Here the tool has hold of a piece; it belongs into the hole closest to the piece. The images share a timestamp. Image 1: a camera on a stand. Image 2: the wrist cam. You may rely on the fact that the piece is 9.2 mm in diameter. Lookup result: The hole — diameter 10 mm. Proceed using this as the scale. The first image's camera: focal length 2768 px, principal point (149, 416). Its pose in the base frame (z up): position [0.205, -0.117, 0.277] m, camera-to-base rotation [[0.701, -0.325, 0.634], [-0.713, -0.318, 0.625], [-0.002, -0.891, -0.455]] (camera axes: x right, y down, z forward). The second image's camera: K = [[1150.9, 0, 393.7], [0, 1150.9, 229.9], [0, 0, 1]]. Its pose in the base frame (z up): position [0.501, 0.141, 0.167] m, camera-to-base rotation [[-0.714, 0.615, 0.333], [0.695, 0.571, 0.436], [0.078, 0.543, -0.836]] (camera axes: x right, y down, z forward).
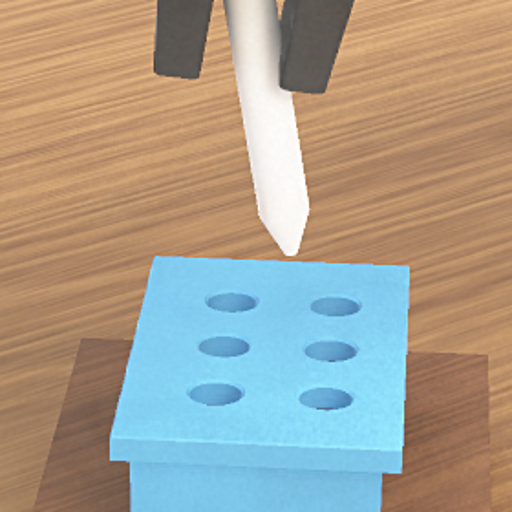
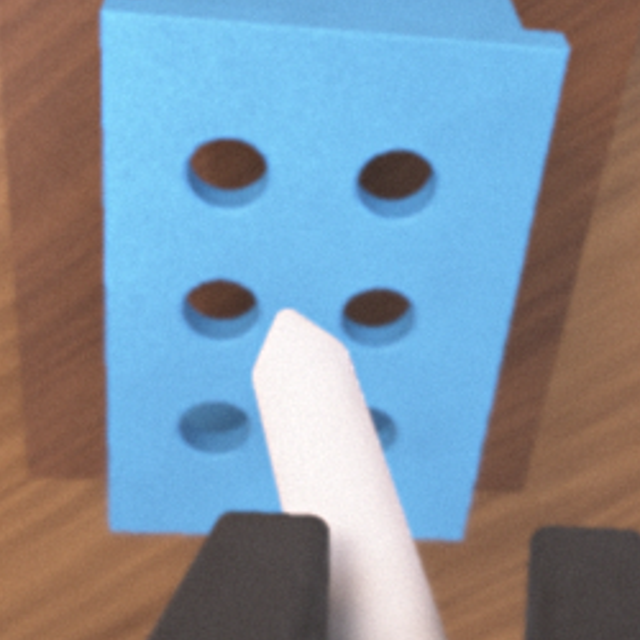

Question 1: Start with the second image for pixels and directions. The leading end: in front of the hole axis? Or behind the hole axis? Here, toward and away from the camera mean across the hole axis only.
in front
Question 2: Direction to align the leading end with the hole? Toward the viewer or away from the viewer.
away
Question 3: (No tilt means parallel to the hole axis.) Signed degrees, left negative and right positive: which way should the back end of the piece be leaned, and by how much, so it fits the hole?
-10°
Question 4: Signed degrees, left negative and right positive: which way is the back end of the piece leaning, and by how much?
+10°
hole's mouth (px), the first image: (325, 396)
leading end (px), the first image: (291, 253)
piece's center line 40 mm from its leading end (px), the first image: (257, 46)
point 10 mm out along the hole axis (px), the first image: (327, 348)
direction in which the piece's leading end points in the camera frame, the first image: [0.17, 0.88, 0.45]
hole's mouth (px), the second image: (227, 176)
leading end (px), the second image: (287, 319)
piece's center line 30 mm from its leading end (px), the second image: (352, 547)
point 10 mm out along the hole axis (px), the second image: (223, 221)
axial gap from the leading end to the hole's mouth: 29.5 mm
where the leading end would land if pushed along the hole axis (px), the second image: (287, 170)
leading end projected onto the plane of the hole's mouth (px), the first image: (287, 398)
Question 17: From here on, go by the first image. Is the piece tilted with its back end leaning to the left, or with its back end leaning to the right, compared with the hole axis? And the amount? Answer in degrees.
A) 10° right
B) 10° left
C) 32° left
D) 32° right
B
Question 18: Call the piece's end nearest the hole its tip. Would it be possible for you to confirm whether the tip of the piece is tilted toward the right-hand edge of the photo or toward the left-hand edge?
It is tilted toward the right-hand edge.
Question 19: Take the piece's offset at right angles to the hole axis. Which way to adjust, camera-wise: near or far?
Far.
